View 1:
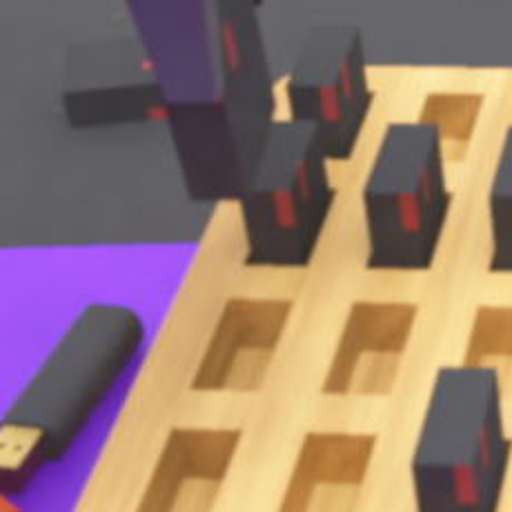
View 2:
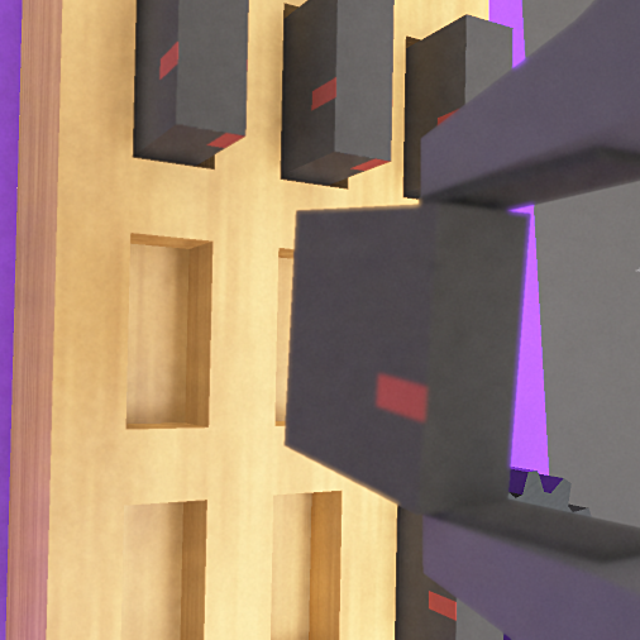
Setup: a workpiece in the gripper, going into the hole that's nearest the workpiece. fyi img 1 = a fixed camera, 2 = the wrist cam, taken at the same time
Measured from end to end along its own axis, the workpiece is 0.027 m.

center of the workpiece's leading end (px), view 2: (329, 330)
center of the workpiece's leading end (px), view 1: (234, 152)
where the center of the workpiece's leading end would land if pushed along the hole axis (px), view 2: (207, 337)
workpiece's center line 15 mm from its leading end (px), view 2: (401, 345)

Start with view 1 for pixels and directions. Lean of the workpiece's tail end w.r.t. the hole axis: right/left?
left
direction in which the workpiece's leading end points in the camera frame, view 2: [-0.52, -0.12, 0.85]

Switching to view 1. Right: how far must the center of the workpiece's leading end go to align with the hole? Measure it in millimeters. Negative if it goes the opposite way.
-5

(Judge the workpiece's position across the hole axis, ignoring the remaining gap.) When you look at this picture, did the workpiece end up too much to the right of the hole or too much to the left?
right
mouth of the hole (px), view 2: (170, 332)

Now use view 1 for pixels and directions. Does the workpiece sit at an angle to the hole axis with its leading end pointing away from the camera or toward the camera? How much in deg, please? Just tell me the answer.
7° away

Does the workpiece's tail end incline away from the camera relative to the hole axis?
no
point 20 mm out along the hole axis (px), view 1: (222, 248)

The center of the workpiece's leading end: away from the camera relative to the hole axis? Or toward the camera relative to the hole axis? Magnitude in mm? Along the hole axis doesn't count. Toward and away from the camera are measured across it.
2 mm toward

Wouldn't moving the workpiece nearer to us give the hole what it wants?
No
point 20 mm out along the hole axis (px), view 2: (219, 328)
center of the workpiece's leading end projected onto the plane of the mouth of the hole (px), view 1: (273, 346)
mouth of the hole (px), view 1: (243, 343)

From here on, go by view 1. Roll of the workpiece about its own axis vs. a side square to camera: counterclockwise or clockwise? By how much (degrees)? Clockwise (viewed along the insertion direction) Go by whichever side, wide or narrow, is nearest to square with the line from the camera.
20° clockwise
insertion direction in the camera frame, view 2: [-0.53, 0.00, 0.85]

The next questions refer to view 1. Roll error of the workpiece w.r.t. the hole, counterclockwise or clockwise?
counterclockwise

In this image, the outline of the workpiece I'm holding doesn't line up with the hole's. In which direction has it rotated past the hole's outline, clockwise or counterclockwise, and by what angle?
Counterclockwise, 2°.
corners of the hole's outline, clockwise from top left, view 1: (228, 298), (294, 300), (258, 392), (188, 389)
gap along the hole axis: 39 mm
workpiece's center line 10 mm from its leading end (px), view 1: (222, 101)
